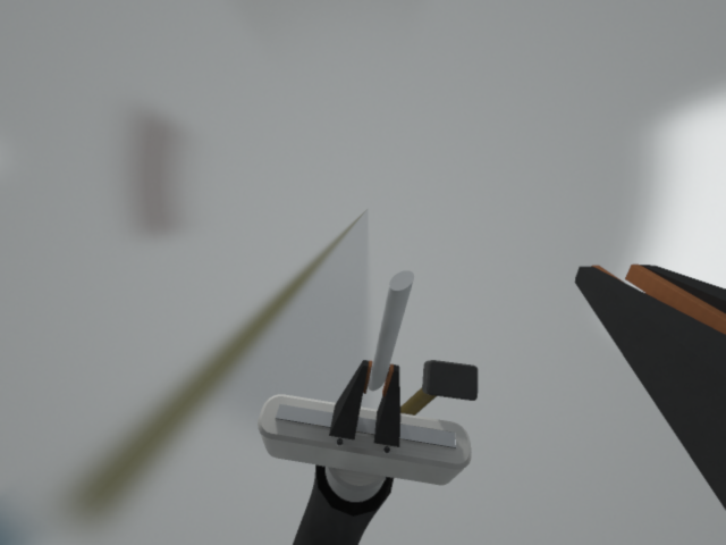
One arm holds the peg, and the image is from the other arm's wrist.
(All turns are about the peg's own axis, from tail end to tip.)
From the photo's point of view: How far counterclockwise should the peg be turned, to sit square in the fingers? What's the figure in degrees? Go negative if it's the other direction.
32
